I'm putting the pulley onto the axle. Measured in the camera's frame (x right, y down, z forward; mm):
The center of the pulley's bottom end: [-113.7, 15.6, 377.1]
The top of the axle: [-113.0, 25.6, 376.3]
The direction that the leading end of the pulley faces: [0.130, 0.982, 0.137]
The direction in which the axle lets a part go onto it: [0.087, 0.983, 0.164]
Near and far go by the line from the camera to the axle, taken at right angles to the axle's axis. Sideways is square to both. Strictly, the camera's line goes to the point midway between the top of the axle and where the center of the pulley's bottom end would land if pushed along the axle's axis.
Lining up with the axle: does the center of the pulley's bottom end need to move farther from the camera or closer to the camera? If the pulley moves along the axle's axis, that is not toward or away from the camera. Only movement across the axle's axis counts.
Closer
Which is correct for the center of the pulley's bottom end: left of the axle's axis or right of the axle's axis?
Right
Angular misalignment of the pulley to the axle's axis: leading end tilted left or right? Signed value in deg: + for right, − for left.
2
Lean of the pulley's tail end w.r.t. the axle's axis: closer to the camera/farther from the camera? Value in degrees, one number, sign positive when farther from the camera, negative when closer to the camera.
2
